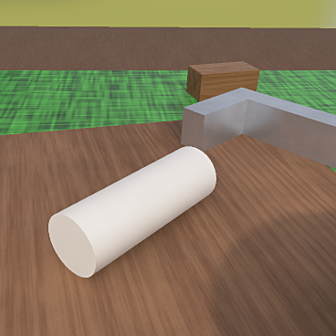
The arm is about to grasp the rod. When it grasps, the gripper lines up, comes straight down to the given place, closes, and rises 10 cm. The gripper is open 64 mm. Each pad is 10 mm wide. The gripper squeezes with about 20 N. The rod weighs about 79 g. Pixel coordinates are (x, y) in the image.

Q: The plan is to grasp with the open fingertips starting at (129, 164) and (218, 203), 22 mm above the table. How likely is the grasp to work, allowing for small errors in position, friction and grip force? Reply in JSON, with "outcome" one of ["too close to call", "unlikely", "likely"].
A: {"outcome": "too close to call"}
